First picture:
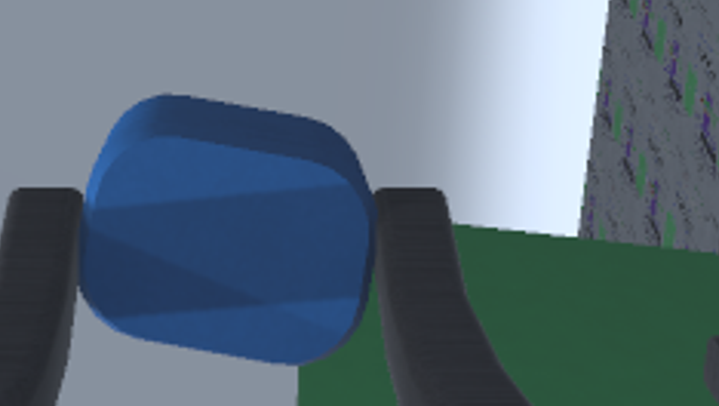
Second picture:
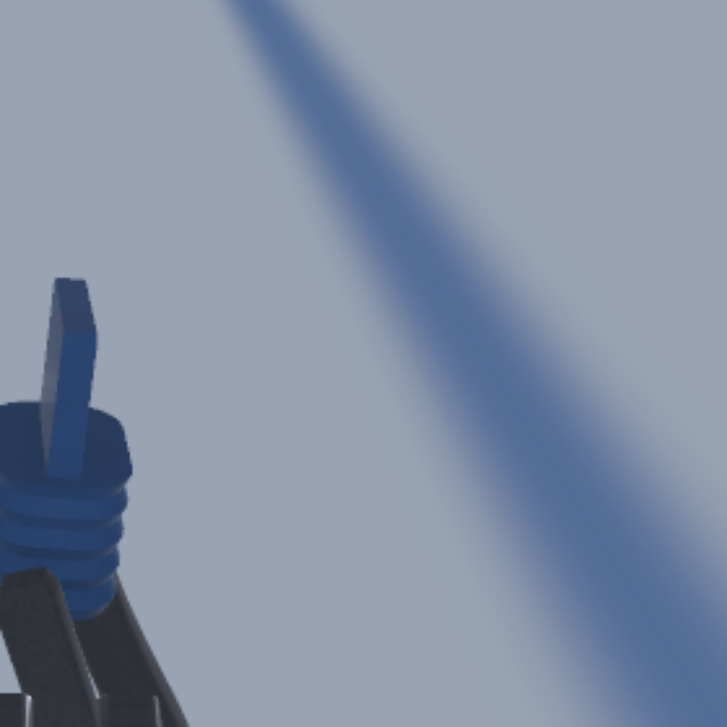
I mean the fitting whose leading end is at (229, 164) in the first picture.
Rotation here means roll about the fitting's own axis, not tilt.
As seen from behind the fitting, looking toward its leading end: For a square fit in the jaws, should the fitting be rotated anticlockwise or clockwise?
anticlockwise

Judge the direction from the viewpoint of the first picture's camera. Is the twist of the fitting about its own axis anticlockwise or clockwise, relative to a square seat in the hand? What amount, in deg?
10° clockwise

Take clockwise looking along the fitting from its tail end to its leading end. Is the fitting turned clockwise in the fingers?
yes

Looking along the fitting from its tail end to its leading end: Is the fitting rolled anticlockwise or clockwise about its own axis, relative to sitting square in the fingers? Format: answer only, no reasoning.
clockwise
